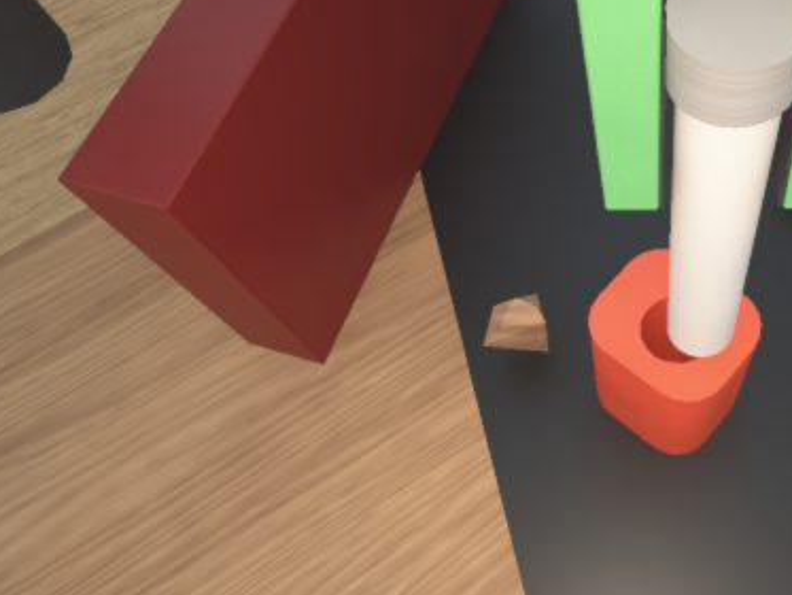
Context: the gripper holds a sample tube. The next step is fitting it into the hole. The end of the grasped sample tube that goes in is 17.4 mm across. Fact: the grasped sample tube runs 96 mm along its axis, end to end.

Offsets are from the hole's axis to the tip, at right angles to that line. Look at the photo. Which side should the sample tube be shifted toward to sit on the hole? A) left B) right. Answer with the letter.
A
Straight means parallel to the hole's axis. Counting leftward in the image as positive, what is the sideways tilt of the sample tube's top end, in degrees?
2°
